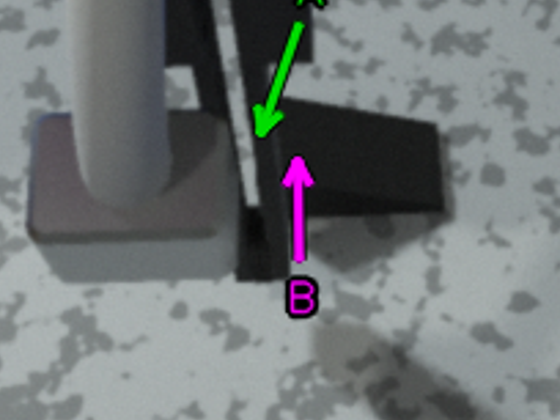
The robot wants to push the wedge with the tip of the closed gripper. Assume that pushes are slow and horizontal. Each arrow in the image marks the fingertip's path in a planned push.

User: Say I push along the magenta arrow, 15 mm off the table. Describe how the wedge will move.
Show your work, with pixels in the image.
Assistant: The push goes from [299, 258] to [297, 161].
In the image, it goes mostly up.
The center of mass is at [327, 160]. Projected to the push's height, it's at [326, 144].
The push's line passes left of the center of mass.
Pushing up, left of the center of mass, turns it clockwise.
Answer: It slides, and turns clockwise by about 15° (seen from above).
